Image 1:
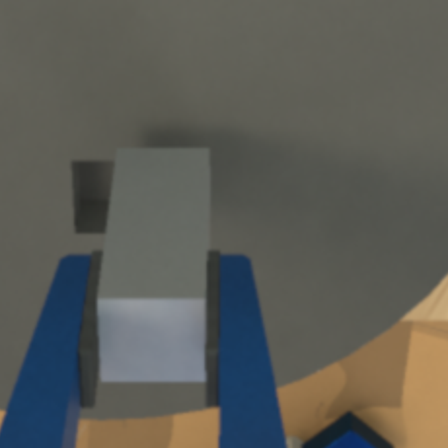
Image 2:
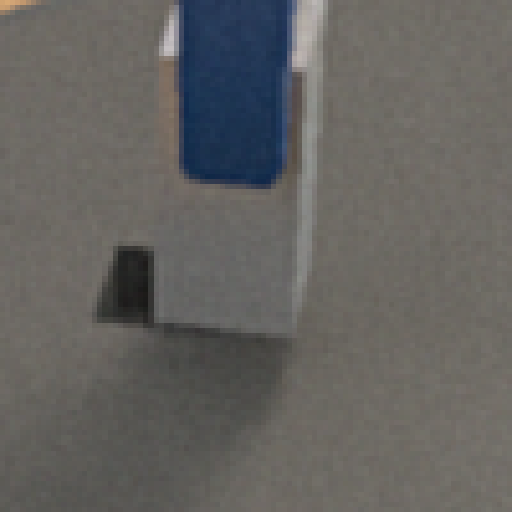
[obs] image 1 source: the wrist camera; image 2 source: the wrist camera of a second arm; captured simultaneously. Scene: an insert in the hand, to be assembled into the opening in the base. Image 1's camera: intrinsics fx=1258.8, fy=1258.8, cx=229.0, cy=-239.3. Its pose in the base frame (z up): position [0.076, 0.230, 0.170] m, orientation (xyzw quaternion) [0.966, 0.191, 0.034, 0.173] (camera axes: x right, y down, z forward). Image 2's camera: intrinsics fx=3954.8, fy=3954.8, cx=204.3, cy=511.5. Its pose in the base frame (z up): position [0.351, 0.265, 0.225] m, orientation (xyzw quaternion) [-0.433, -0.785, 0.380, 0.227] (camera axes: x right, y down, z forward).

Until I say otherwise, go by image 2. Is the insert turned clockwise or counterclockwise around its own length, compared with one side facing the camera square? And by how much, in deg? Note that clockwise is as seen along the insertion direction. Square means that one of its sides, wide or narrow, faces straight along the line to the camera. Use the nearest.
8 degrees clockwise
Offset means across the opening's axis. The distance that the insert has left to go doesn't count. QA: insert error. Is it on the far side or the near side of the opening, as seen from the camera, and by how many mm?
Near side, 7.5 mm
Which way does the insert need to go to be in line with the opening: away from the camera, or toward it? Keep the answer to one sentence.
It needs to go away from the camera.
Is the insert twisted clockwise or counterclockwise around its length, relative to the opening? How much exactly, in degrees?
0 degrees
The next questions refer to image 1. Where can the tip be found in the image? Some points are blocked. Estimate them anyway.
[163, 185]
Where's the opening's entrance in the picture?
[117, 197]
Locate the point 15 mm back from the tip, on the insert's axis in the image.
[157, 269]
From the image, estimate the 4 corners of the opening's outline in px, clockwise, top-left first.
[71, 160], [161, 160], [163, 233], [74, 233]
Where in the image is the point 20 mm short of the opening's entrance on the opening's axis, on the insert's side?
[104, 308]
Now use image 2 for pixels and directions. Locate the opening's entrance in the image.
[173, 289]
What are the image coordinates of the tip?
[233, 289]
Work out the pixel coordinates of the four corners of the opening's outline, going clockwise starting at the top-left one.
[116, 243], [252, 259], [231, 336], [92, 320]
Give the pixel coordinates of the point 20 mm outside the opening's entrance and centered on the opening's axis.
[178, 93]
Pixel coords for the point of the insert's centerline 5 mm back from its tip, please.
[235, 240]
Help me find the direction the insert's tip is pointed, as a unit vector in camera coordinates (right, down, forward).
[-0.03, 0.79, 0.61]
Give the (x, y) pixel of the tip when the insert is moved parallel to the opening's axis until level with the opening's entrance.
[231, 340]
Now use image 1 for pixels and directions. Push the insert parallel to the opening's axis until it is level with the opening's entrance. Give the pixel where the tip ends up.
[165, 160]
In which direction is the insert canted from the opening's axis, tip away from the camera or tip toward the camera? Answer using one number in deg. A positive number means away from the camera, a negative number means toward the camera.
0
